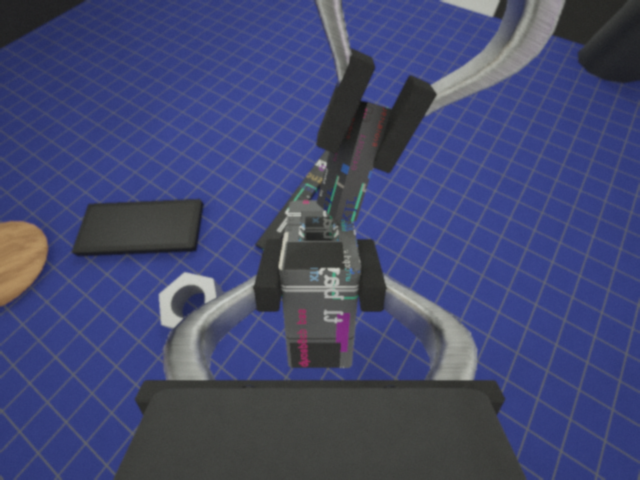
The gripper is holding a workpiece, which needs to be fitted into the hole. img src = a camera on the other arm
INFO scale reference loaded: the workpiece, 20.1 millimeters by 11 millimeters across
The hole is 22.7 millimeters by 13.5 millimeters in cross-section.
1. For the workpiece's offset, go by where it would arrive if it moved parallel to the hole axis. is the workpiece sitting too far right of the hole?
yes
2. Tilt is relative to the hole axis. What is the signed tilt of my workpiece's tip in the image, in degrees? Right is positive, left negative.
-14°
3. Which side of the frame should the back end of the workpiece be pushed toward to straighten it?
Left
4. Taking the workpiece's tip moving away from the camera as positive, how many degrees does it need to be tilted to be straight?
12°
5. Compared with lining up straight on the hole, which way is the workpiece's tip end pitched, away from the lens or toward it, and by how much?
Toward the lens, 12°
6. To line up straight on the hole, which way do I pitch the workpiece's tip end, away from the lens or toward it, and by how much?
Away from the lens, 12°
